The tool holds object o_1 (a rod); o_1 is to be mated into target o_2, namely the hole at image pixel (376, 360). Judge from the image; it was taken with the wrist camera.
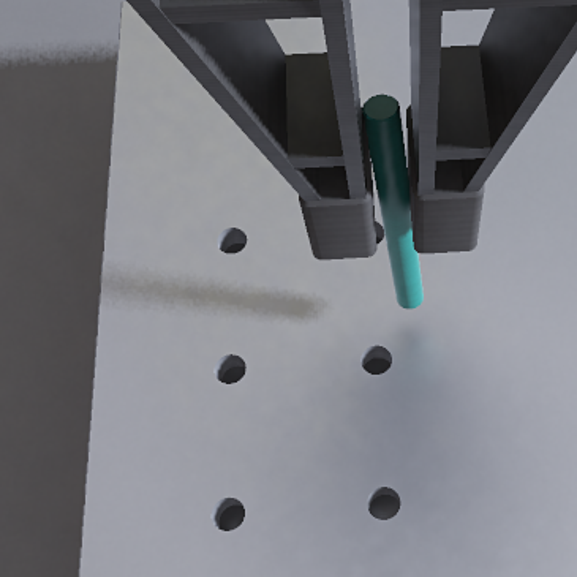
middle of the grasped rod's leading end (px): (410, 298)
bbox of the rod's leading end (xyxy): [396, 286, 423, 309]
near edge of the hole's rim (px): (377, 374)
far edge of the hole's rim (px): (375, 345)
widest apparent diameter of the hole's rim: 31 px
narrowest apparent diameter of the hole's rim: 29 px
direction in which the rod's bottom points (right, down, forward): [0.05, 0.46, 0.89]
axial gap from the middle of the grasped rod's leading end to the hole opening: 8 mm
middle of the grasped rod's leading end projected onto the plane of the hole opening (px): (410, 317)
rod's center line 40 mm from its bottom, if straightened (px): (406, 158)
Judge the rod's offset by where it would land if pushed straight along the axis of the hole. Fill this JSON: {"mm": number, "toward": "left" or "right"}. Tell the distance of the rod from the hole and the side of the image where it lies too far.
{"mm": 7, "toward": "right"}
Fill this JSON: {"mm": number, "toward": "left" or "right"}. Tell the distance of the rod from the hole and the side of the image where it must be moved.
{"mm": 7, "toward": "left"}
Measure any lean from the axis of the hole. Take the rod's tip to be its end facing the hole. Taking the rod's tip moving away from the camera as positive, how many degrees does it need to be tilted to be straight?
7.1°
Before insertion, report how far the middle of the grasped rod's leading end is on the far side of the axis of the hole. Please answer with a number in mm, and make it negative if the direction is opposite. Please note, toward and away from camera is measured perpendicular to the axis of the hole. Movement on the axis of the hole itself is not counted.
8
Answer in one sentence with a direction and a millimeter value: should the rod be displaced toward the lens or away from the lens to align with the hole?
It should be displaced 8 mm toward the lens.
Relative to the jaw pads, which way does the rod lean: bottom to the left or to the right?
right
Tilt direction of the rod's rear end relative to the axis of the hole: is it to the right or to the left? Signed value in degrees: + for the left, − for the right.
3.5
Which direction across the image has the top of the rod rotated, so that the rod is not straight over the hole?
Left
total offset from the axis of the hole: 10 mm
